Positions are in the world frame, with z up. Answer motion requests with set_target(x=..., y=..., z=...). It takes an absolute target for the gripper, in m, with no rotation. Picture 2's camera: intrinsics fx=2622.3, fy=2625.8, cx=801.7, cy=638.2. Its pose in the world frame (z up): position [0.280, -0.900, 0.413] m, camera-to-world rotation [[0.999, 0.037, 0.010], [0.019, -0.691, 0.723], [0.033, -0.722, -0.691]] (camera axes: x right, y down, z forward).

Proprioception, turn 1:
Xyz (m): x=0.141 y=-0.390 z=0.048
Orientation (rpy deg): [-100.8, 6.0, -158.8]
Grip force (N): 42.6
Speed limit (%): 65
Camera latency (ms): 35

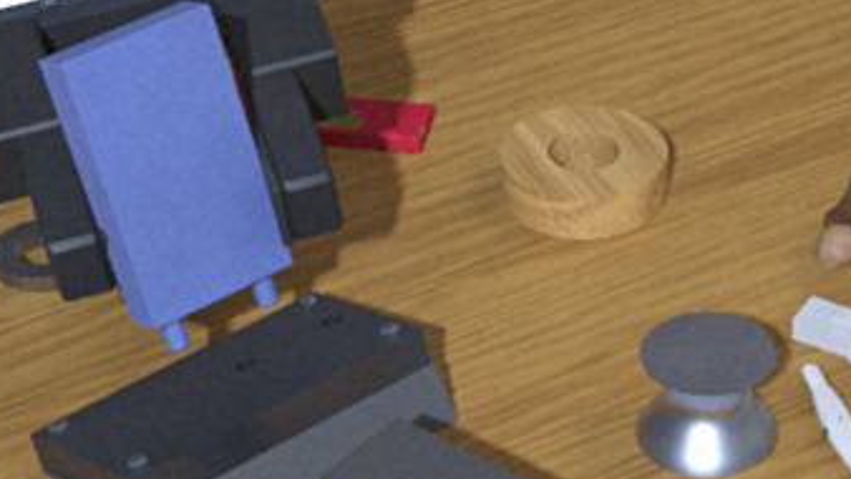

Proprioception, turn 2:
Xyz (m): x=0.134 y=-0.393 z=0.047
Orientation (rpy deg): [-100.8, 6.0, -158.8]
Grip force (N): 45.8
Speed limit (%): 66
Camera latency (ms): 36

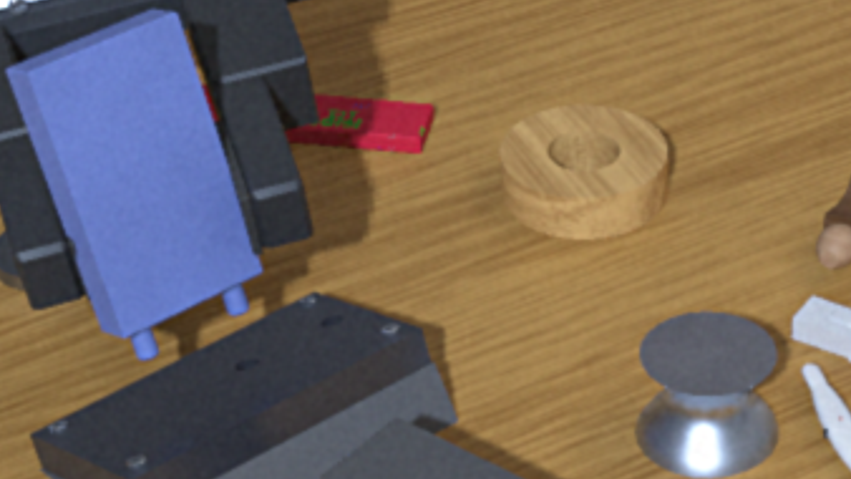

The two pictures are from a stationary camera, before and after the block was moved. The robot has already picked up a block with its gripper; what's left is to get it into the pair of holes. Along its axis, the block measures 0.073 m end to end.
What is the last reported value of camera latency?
36 ms
